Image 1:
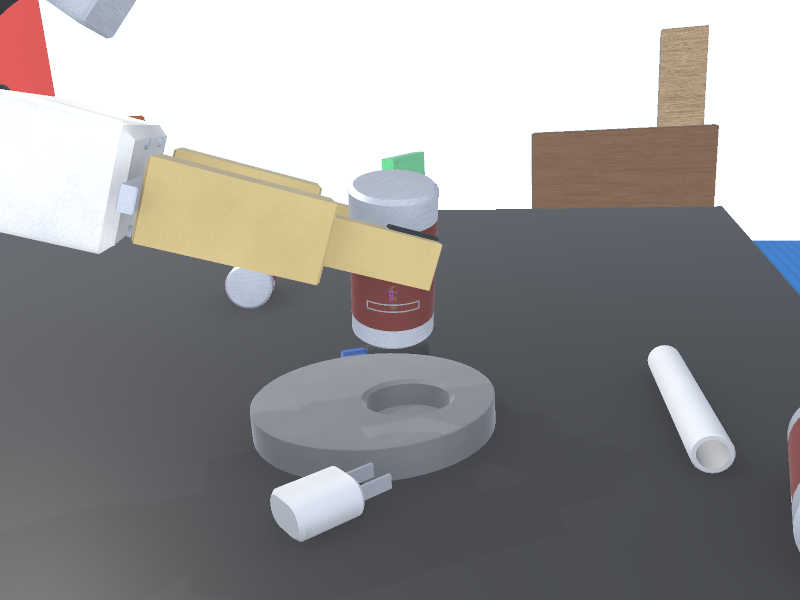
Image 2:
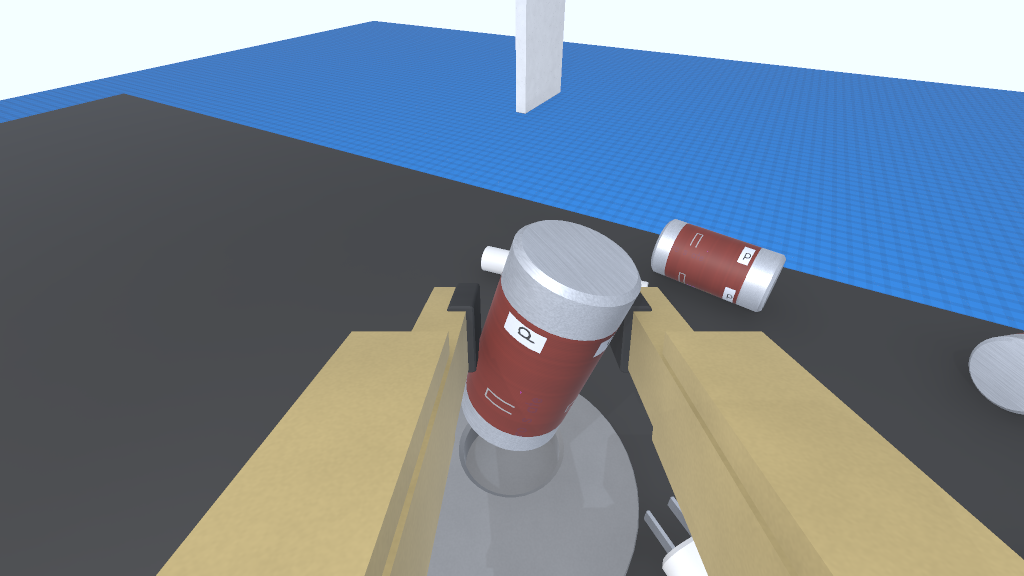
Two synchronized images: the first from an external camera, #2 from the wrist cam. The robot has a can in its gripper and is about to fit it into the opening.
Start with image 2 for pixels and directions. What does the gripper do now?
Tilt the can's rear end 17 degrees to the left, pivoting on its bottom. Shift the can 5.6 mm away from the viewer. Then guide it straight in.
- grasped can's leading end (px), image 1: (392, 328)
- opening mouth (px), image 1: (407, 395)
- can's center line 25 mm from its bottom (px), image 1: (393, 283)
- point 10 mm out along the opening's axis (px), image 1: (406, 377)
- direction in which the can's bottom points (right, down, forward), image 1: [-0.01, 0.86, 0.51]
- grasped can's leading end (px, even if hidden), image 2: (510, 406)
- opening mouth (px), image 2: (511, 445)
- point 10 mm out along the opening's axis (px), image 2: (511, 432)
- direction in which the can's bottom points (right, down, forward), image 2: [-0.29, 0.75, 0.60]
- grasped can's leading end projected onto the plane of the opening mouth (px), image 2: (511, 456)
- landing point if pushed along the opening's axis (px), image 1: (396, 397)
